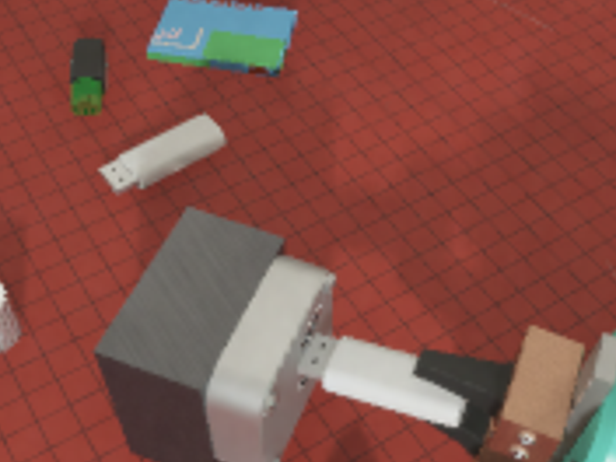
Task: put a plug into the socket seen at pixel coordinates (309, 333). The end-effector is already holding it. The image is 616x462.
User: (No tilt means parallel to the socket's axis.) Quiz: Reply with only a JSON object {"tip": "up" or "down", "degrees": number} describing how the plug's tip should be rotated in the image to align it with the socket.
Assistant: {"tip": "up", "degrees": 3}
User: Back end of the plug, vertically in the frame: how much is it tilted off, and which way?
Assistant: 3°, up
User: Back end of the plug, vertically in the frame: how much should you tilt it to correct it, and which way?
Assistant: 3°, down
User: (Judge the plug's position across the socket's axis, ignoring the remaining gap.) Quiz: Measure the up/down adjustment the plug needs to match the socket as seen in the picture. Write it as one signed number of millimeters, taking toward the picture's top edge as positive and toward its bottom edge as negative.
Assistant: +6 mm
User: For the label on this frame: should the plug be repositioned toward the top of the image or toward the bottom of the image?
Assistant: Top
